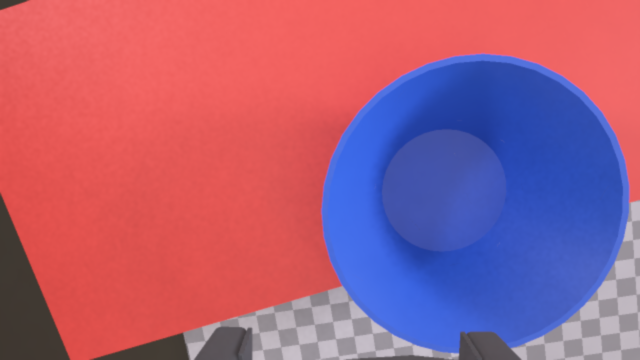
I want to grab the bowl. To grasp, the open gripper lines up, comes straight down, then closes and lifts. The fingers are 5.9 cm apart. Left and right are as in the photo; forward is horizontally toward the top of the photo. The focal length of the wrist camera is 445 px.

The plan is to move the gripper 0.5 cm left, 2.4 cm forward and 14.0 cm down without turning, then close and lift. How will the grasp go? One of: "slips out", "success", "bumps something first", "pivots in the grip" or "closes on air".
pivots in the grip

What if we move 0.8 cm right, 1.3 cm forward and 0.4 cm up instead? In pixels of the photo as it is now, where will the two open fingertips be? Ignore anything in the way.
(277, 314) and (493, 318)

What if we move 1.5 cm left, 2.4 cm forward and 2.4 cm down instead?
(218, 243) and (396, 246)

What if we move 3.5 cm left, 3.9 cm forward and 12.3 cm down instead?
(223, 165) and (331, 166)

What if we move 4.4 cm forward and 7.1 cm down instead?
(276, 166) and (414, 168)
